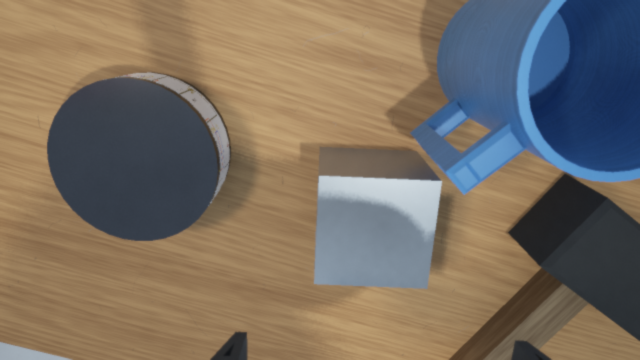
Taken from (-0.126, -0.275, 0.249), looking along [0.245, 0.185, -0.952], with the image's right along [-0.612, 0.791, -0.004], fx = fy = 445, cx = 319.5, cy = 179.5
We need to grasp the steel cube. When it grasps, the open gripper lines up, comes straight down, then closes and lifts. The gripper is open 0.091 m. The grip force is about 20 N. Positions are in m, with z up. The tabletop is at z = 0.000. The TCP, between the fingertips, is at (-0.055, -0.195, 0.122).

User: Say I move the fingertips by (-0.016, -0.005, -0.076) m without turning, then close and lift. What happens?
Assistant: It's held firmly, and lifts cleanly.
